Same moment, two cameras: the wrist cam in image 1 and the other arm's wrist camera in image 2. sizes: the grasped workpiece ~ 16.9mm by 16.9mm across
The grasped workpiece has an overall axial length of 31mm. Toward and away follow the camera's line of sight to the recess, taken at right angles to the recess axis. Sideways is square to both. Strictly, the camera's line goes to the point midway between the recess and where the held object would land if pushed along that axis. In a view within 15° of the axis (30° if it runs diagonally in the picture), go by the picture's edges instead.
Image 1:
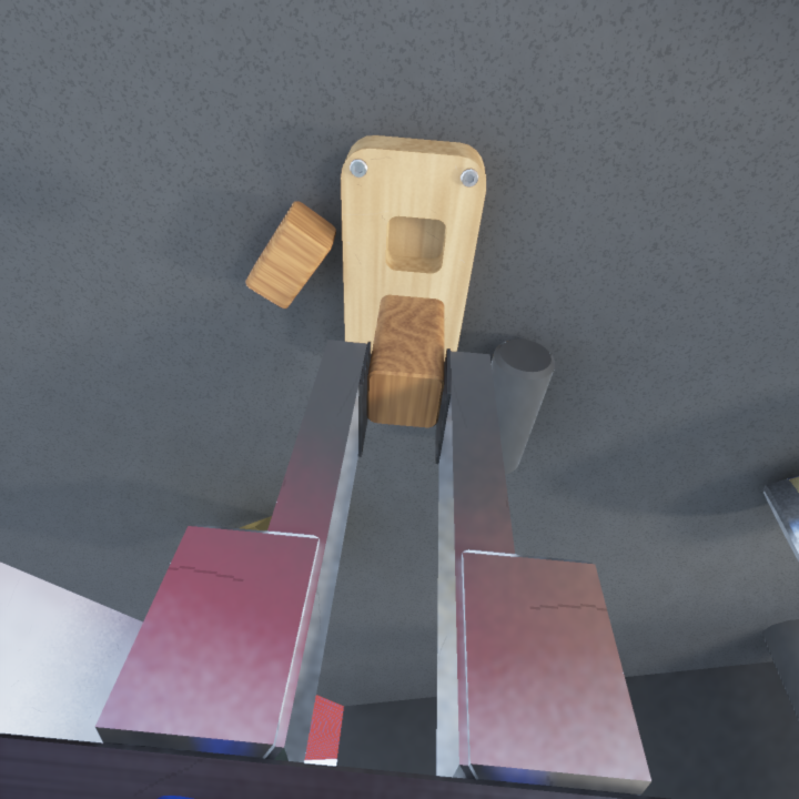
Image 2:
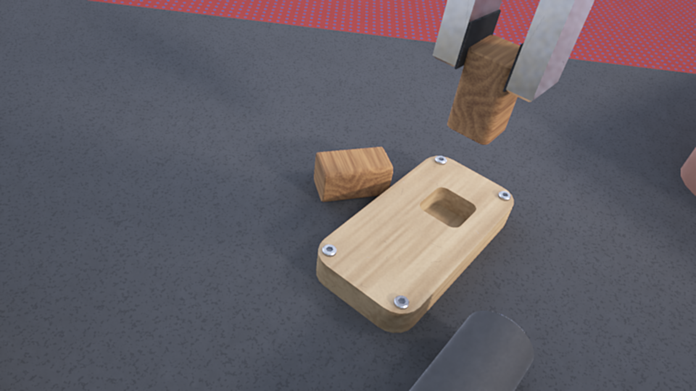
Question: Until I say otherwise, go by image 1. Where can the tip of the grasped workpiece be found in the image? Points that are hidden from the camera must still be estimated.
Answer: (410, 322)
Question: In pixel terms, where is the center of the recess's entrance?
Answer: (415, 246)
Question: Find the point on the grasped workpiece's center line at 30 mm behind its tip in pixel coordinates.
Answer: (403, 400)
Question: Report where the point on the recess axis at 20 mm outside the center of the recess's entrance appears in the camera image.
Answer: (412, 278)
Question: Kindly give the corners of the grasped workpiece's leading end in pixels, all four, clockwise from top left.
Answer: (382, 294), (443, 300), (436, 347), (380, 342)
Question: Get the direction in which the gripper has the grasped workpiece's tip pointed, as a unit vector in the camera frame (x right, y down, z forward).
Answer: [0.07, -0.70, 0.71]
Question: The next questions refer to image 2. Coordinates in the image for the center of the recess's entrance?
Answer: (448, 206)
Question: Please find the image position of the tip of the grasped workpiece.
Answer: (475, 127)
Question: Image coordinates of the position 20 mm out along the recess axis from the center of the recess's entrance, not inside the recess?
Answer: (460, 170)
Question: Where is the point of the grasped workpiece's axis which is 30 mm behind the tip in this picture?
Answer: (501, 51)
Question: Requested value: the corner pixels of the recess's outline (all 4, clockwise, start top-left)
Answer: (416, 206), (440, 184), (479, 207), (455, 230)
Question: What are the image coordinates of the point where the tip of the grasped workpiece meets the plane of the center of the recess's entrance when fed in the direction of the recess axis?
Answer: (448, 208)
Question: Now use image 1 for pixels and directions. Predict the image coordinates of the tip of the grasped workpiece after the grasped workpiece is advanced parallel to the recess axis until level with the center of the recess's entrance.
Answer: (417, 248)
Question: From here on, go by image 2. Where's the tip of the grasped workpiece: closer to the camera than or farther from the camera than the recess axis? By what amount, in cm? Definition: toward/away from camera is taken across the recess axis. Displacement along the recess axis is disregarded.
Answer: Closer, 0.10 cm
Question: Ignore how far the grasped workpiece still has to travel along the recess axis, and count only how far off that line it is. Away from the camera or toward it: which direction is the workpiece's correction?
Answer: Away from the camera.
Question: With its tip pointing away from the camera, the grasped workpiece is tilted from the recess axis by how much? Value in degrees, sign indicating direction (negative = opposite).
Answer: 0.1
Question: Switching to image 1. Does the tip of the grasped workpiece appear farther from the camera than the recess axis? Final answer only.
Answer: Yes
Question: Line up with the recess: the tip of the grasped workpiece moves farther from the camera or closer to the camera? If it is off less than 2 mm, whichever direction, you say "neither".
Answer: neither
